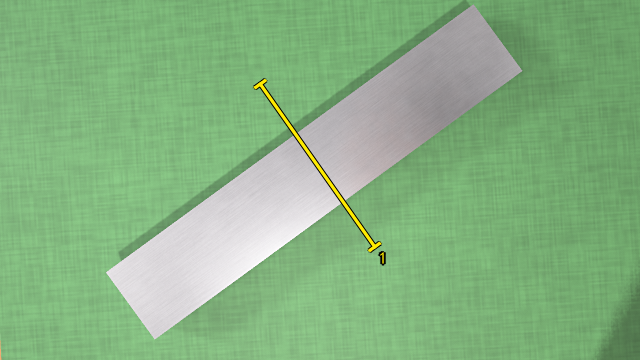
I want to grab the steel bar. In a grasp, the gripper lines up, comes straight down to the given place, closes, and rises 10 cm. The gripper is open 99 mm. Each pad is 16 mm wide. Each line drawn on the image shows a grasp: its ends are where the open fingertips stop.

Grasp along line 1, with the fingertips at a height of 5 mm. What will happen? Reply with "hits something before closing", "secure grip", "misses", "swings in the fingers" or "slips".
secure grip
